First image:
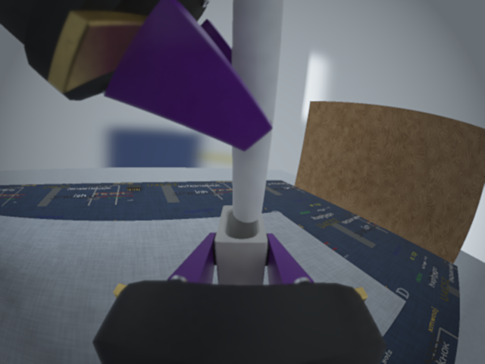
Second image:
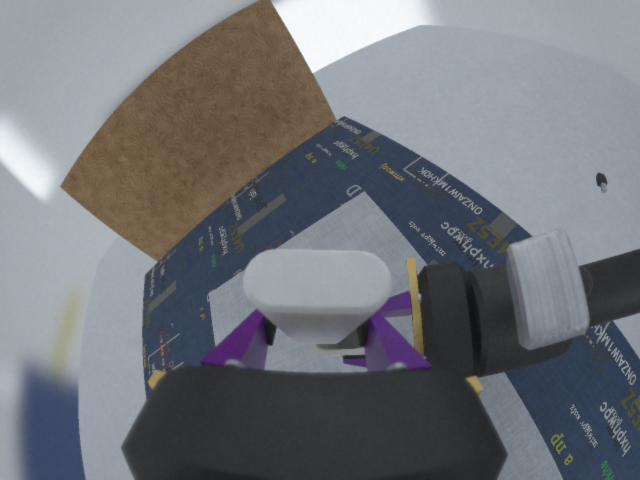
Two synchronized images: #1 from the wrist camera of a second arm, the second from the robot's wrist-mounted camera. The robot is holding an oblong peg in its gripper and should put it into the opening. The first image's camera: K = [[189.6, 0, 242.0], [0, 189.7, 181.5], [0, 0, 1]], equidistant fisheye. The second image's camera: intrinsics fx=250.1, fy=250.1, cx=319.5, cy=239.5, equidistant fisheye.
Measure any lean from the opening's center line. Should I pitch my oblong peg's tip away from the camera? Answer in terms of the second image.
No.

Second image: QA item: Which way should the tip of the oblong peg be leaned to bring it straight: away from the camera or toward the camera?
The tip should be leaned 26° toward the camera.

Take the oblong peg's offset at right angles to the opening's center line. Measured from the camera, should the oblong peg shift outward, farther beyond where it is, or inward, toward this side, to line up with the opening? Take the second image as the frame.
Inward

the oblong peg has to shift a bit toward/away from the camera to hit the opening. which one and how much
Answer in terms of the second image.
toward, 12 mm

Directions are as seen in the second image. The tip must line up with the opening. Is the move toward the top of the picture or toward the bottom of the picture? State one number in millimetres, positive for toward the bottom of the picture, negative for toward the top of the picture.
0

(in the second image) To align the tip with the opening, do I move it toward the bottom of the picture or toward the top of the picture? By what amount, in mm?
0 mm

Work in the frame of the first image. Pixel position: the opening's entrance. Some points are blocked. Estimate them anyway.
(241, 220)

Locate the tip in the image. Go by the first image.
(247, 199)

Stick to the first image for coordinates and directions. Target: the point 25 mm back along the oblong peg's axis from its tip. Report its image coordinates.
(249, 162)

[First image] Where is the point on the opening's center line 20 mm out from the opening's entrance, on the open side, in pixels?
(242, 182)

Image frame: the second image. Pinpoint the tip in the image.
(316, 332)

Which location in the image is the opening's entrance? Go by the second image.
(339, 337)

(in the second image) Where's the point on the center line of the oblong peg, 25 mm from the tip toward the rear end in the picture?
(316, 326)

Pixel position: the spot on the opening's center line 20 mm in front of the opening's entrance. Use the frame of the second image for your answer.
(325, 334)

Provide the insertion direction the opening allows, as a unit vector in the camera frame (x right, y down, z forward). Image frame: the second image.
[0.43, 0.41, 0.80]

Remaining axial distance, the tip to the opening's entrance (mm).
7 mm

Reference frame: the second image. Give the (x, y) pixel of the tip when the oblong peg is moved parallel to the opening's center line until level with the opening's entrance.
(321, 333)

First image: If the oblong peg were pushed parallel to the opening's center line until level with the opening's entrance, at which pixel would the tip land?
(246, 211)
